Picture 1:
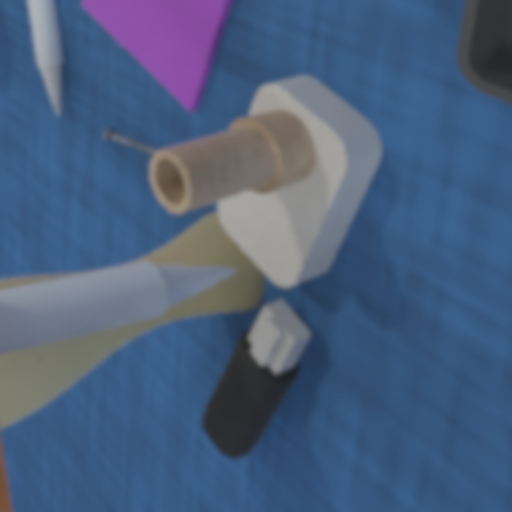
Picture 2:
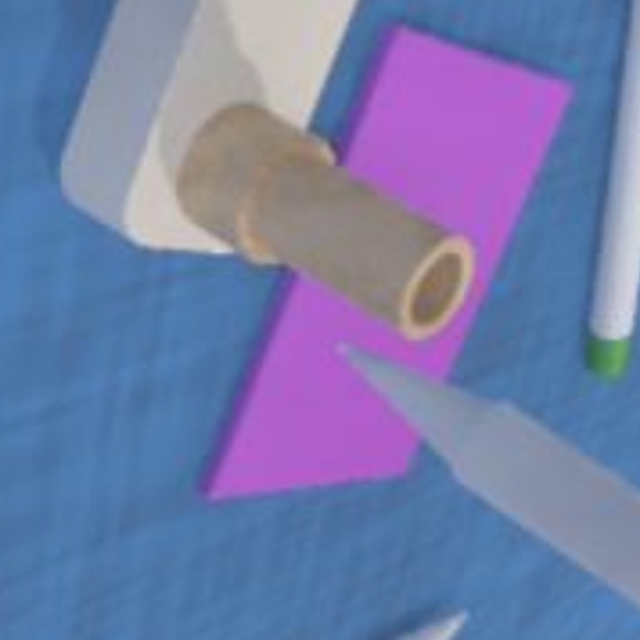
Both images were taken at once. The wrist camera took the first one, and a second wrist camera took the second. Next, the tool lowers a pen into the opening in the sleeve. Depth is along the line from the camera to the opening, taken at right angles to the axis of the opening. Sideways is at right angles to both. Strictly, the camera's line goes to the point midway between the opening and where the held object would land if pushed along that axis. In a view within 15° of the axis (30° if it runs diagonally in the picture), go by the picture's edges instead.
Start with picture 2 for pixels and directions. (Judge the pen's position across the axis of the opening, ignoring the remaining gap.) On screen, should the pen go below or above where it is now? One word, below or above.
above
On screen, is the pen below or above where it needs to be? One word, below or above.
below
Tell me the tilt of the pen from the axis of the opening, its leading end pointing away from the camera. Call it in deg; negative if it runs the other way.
-6
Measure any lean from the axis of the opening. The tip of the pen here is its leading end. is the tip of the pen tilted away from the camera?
no
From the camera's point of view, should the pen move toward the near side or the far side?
Toward the far side.
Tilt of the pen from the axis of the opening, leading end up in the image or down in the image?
up
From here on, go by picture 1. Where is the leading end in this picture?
(233, 270)
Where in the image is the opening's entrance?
(168, 182)
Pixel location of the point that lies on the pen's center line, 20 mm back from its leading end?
(151, 288)
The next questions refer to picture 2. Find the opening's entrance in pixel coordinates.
(438, 289)
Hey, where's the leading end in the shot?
(341, 345)
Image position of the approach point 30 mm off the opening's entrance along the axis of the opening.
(626, 399)
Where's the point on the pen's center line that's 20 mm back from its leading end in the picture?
(481, 440)
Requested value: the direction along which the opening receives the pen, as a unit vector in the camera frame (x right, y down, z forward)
[-0.80, -0.48, 0.36]
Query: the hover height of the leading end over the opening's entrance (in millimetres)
7.0
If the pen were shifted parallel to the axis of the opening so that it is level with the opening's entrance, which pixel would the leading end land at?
(295, 317)
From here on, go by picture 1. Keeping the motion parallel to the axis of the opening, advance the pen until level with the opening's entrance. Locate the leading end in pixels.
(259, 260)
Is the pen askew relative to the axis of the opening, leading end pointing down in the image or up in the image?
down
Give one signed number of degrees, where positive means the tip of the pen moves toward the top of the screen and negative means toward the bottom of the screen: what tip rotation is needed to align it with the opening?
7
